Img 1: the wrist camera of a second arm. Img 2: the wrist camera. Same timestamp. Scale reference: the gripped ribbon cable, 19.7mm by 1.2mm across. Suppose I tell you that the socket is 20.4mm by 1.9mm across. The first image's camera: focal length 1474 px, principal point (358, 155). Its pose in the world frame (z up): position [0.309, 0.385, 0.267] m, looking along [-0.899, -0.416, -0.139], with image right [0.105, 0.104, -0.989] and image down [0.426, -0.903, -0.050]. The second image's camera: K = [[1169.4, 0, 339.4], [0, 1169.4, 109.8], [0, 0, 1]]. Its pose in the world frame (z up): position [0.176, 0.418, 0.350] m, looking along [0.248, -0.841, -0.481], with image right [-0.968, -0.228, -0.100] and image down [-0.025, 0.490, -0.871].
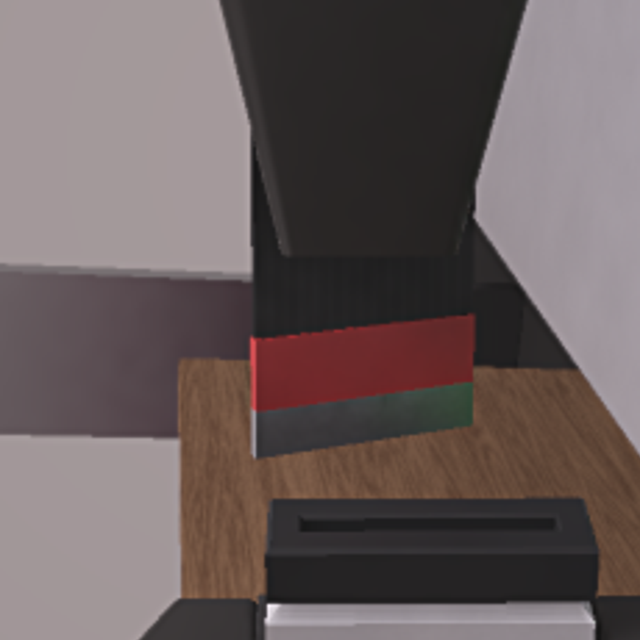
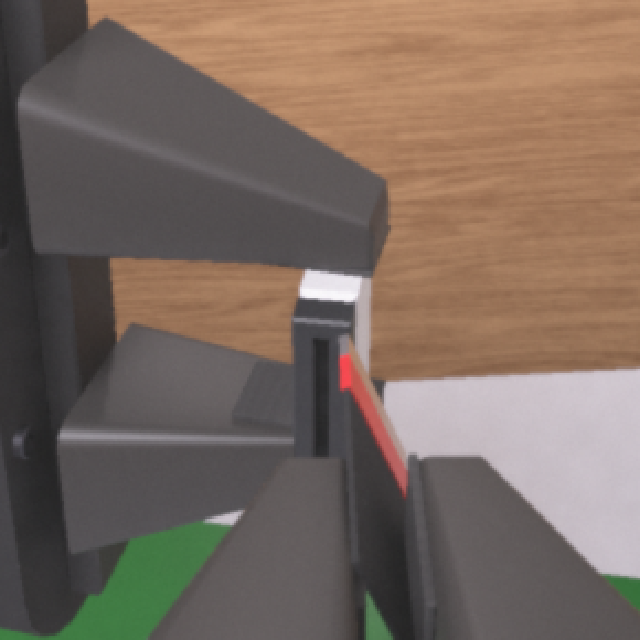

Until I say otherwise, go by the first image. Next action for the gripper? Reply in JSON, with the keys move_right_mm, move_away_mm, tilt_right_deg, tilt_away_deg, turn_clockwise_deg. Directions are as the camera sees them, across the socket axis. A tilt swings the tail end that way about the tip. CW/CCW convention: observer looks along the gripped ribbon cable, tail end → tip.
{"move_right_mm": 5.4, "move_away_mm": -6.8, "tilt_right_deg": 0, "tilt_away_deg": -10, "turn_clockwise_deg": 22}
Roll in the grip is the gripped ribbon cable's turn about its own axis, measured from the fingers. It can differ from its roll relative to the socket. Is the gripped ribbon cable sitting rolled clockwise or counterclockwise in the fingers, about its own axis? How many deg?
22.5° counterclockwise
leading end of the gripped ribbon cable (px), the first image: (365, 439)
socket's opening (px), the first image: (429, 522)
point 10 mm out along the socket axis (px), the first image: (432, 412)
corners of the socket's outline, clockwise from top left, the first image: (302, 515), (555, 514), (558, 528), (302, 529)
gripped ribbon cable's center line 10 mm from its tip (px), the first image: (365, 325)
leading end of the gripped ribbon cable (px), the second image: (373, 395)
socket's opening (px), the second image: (320, 405)
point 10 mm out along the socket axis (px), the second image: (308, 457)
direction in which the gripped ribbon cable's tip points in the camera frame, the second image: [-0.03, -0.42, 0.91]
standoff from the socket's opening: 0.34 cm
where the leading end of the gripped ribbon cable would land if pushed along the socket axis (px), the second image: (376, 378)
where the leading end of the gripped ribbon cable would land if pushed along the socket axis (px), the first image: (364, 474)
